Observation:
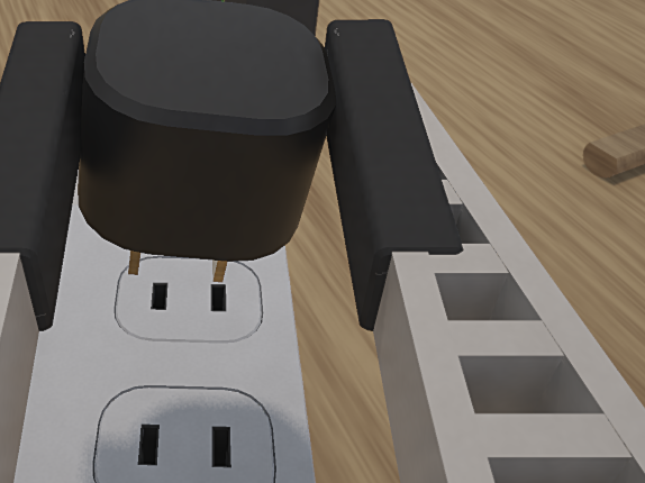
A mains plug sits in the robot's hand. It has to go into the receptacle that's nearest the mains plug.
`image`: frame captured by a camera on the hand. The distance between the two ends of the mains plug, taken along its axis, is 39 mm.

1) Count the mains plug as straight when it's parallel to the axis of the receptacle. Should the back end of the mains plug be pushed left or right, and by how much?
Left, 6°
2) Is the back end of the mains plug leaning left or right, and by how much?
Right, 6°
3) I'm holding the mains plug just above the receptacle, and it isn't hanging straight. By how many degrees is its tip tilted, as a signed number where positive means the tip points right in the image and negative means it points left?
-6°
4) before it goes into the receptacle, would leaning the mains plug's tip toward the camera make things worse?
no
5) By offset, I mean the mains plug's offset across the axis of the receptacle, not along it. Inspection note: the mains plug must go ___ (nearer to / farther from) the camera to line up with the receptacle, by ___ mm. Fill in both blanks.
Nearer to, 2.8 mm
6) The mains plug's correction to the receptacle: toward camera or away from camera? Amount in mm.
Toward camera, 2.8 mm.
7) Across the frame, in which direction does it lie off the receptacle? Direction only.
left
